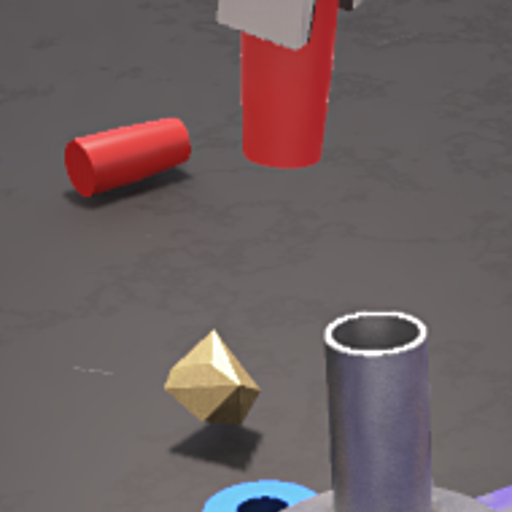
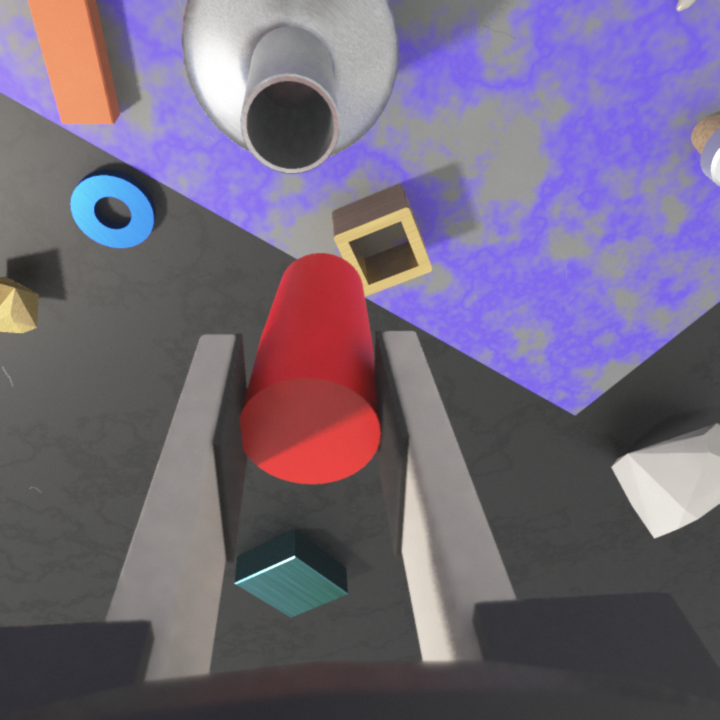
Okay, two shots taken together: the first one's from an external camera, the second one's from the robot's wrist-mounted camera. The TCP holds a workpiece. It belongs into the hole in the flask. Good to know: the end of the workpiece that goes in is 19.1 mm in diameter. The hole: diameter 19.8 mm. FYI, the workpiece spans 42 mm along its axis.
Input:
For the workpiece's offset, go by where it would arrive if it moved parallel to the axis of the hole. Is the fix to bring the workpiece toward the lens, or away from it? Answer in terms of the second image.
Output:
Toward the lens, 17.2 mm.
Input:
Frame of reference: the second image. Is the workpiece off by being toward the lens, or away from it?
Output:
Away from the lens, 17.2 mm.
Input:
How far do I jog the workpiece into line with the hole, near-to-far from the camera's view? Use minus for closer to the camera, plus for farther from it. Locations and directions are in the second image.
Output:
-17.2 mm
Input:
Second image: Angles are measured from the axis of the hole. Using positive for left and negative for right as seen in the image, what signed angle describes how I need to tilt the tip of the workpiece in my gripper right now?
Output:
4°
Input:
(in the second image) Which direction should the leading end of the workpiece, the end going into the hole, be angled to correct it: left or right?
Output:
left
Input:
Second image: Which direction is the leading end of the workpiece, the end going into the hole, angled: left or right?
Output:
right
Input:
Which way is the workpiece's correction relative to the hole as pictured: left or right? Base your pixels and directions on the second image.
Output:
Left
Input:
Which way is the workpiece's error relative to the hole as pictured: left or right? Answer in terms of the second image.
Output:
Right
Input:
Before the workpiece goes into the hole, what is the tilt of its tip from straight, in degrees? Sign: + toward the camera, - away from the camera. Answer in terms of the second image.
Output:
-5°
